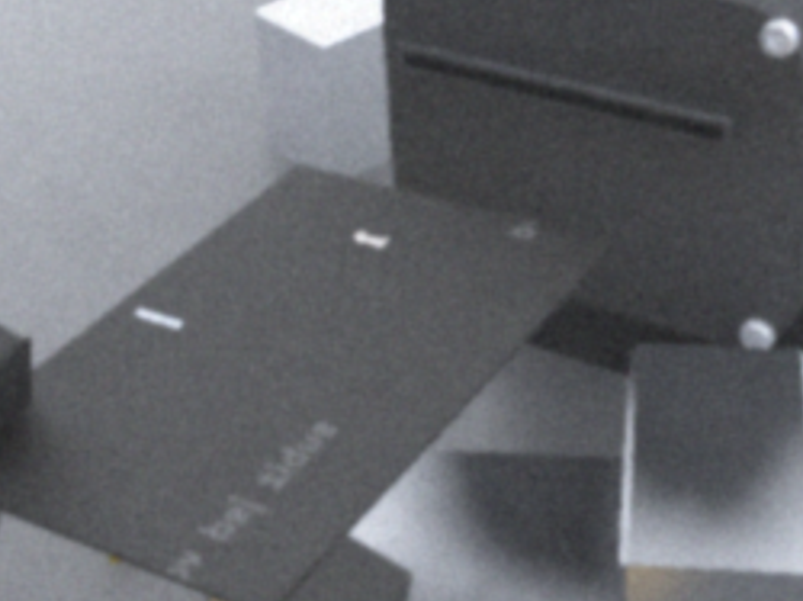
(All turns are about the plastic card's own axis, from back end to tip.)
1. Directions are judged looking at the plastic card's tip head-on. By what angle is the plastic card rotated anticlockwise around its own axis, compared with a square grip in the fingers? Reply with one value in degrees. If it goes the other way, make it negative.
-14.0
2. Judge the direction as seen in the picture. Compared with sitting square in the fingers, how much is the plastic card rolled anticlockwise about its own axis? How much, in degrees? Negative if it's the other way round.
14.0
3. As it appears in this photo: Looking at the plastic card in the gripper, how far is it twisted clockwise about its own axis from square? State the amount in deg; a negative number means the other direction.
-14.0
